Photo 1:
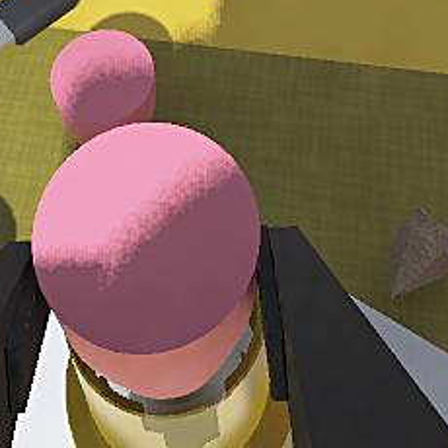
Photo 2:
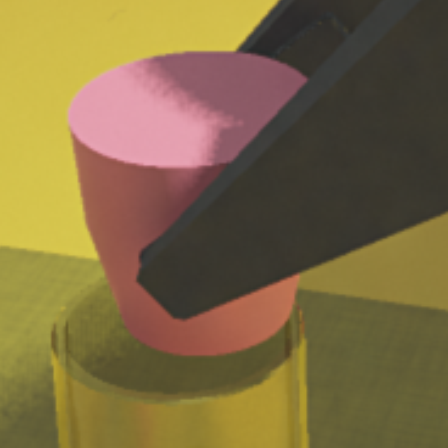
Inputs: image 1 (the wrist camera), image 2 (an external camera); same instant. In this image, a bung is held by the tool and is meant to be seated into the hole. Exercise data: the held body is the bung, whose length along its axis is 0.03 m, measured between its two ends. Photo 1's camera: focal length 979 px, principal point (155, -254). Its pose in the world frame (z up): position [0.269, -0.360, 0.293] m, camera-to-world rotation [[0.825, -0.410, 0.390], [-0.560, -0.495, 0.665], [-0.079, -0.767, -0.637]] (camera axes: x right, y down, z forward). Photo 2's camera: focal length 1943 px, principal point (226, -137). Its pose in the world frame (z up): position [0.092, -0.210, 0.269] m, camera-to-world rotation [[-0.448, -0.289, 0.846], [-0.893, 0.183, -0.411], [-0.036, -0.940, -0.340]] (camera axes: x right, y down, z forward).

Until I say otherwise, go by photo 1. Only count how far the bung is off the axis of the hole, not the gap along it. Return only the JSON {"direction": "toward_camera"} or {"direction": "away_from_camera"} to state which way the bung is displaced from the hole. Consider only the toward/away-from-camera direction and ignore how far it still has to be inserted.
{"direction": "toward_camera"}
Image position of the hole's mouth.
(164, 298)
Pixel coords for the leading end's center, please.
(163, 317)
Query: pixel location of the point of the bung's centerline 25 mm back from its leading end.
(148, 243)
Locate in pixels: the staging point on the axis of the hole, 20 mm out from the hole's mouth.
(154, 243)
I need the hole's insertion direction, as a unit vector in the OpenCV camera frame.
[0.08, 0.77, 0.64]
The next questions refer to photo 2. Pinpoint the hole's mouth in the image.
(177, 326)
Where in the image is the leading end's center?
(206, 306)
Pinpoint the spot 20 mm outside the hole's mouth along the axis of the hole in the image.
(170, 193)
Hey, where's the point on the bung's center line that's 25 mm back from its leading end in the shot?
(195, 138)
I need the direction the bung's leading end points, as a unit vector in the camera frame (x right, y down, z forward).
[0.06, 0.94, 0.35]
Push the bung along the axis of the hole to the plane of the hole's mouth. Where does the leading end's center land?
(207, 327)
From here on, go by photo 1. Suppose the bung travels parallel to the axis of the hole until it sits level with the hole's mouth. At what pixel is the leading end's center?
(164, 325)
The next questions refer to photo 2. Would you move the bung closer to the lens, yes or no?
No
